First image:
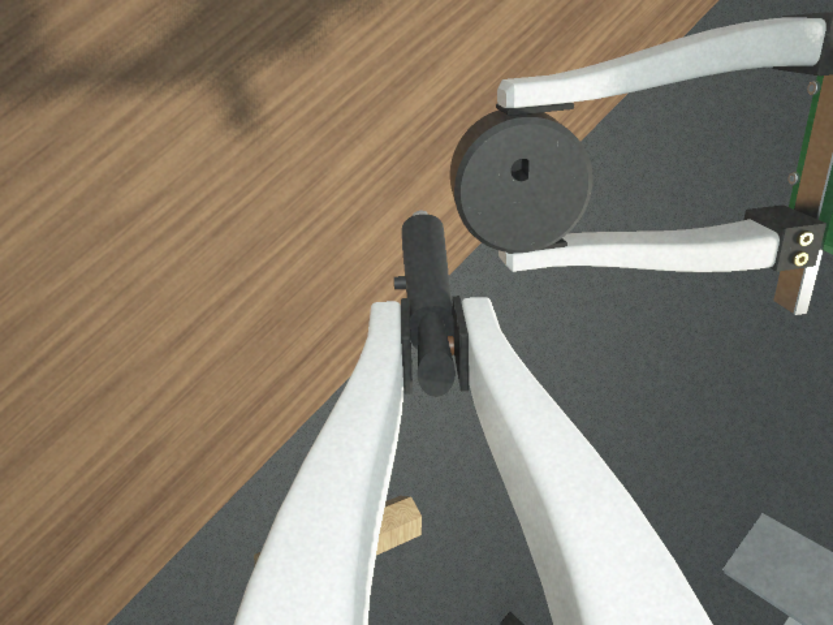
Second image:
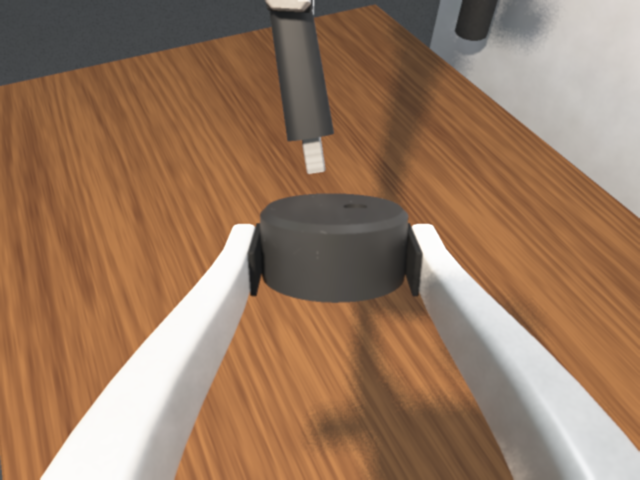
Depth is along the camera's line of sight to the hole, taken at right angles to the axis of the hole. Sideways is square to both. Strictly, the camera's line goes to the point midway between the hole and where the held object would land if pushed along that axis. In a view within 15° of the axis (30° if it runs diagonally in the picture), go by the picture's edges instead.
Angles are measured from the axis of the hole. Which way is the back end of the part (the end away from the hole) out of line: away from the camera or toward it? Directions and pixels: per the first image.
Away from the camera
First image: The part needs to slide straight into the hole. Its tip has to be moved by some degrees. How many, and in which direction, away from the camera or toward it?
8.7 degrees, away from the camera.
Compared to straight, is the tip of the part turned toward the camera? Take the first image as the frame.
Yes
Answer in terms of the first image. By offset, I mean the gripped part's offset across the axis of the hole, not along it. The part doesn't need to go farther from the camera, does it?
No, it doesn't.
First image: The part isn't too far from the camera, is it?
Yes, it is.
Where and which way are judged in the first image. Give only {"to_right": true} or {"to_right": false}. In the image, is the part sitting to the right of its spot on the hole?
{"to_right": false}
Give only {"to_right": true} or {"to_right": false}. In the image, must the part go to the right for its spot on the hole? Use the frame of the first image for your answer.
{"to_right": true}
